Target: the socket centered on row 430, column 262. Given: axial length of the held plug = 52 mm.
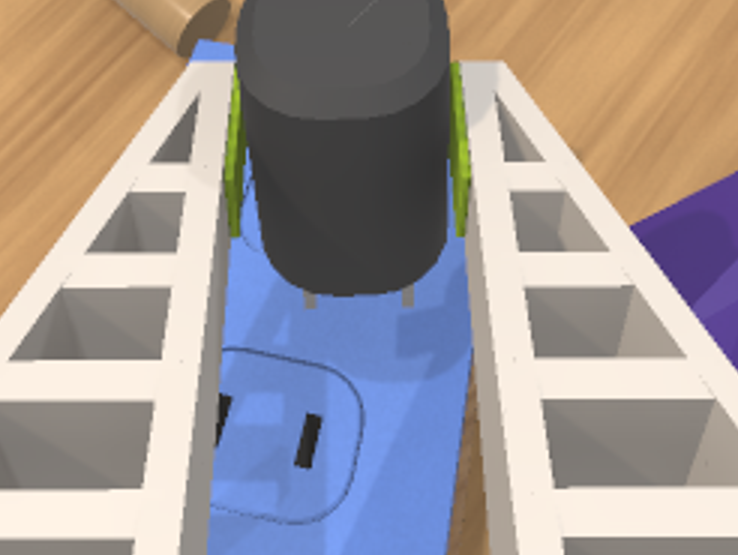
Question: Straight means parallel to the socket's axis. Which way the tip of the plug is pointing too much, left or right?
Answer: It points too much to the right.
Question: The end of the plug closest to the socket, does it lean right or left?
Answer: It leans right.
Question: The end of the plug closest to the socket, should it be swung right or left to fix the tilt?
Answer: It should be swung left.
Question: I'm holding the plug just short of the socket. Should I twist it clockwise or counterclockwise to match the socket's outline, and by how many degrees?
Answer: Clockwise, 12 degrees.
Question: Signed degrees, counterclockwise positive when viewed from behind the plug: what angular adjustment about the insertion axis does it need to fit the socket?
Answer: -12
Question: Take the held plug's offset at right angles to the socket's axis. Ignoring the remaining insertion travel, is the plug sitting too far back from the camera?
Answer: Yes.
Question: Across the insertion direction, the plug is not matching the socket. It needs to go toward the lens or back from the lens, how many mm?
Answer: Toward the lens, 8.6 mm.
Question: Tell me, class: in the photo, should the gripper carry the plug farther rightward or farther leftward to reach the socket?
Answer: It should carry it farther leftward.
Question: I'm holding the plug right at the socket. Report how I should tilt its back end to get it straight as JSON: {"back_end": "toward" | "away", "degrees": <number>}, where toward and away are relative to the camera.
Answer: {"back_end": "away", "degrees": 4}
